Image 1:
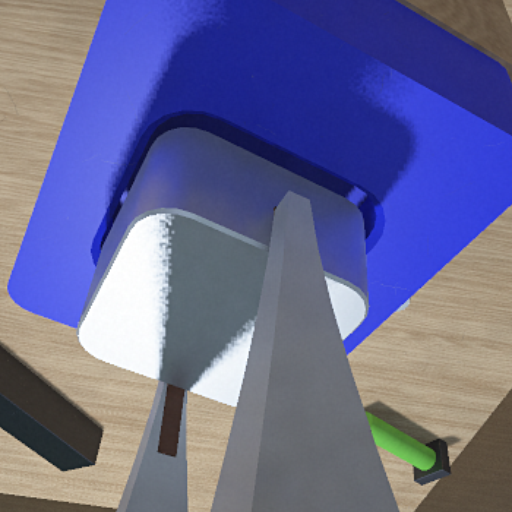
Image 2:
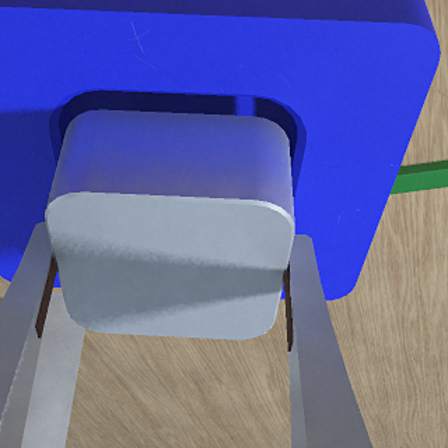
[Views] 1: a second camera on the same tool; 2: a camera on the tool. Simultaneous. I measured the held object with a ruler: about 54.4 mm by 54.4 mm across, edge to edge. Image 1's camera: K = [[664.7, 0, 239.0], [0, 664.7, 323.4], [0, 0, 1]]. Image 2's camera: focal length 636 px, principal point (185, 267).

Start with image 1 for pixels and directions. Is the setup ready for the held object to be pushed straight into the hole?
Yes. It's lined up and straight, so guide it straight in.

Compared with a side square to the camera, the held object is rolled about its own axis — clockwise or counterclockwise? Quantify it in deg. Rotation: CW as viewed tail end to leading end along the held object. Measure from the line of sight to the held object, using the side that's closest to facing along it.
20° clockwise
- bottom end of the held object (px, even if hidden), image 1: (226, 241)
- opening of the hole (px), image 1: (231, 243)
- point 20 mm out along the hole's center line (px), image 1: (223, 301)
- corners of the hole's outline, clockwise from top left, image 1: (168, 100), (396, 211), (275, 343), (87, 270)
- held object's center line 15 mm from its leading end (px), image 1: (220, 284)
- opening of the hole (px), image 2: (177, 189)
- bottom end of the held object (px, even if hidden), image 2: (177, 193)
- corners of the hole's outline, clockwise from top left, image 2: (50, 93), (305, 104), (274, 263), (80, 253)
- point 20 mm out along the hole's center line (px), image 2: (171, 247)
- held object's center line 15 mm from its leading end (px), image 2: (173, 236)
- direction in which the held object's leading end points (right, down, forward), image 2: [0.05, -0.79, 0.61]
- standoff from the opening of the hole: 0.2 mm
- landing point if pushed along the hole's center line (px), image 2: (177, 192)
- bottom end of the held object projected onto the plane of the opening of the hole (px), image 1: (226, 241)

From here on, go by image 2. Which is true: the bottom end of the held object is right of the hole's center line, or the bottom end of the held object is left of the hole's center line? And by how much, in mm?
0.1 mm right
